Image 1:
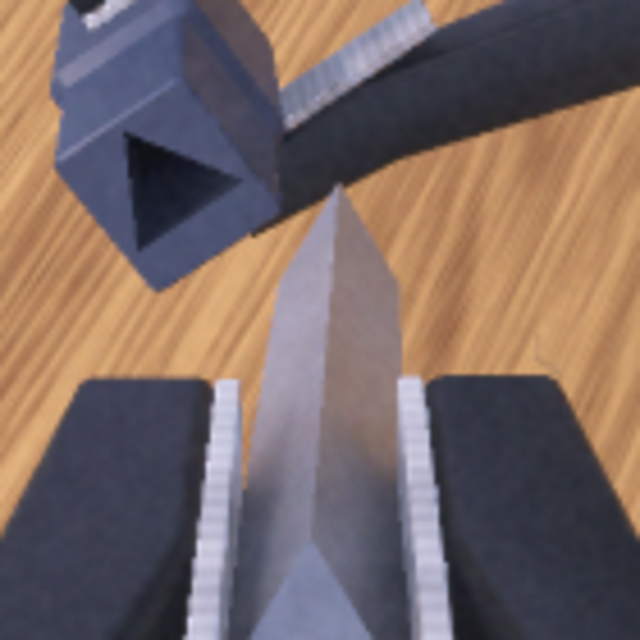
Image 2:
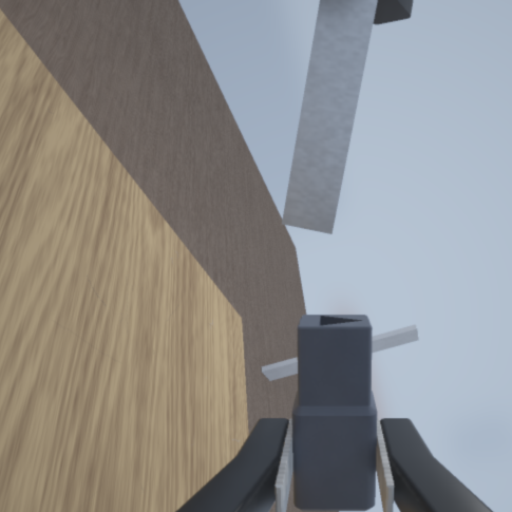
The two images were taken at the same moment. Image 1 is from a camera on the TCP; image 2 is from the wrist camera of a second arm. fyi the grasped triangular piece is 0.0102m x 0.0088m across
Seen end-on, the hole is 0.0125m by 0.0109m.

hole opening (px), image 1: (169, 188)
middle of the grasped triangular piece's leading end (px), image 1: (338, 249)
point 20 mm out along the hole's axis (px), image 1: (169, 282)
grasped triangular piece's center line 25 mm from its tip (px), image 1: (332, 345)
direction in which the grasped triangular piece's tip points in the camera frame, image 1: [0.01, -0.15, 0.99]
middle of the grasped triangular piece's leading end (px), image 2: (308, 229)
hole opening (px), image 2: (334, 320)
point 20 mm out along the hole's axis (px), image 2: (334, 236)
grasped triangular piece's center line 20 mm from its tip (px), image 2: (327, 126)
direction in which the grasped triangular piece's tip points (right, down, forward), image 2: [-0.20, 0.96, 0.20]
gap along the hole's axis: 21.7 mm
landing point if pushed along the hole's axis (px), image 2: (309, 333)
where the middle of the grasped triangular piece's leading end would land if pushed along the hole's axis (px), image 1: (319, 151)
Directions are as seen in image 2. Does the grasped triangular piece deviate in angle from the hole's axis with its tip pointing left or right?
left
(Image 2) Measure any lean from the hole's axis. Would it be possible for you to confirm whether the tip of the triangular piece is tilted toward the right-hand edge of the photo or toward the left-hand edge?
It is tilted toward the left-hand edge.
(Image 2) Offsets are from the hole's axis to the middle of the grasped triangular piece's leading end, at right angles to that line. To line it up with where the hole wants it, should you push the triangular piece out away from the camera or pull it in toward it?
Push out
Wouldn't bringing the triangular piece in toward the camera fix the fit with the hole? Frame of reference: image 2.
No
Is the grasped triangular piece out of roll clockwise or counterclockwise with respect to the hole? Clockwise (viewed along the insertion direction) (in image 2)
clockwise
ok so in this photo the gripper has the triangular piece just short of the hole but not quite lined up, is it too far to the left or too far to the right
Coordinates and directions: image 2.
too far to the left
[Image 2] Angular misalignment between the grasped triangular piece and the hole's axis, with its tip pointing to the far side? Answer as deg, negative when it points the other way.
1
